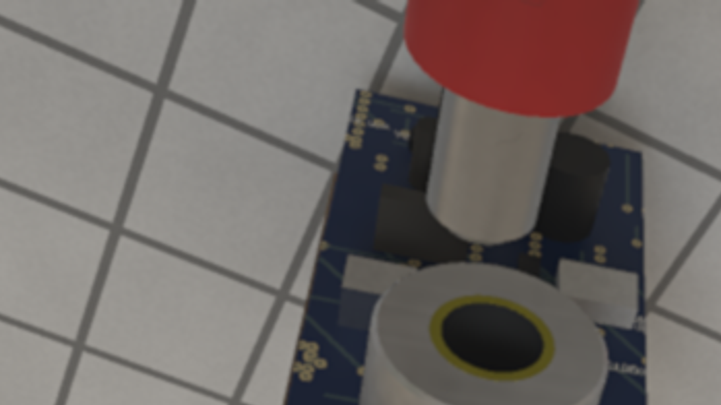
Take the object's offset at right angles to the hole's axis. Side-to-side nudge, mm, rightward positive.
2.9 mm

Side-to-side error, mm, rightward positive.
-2.9 mm
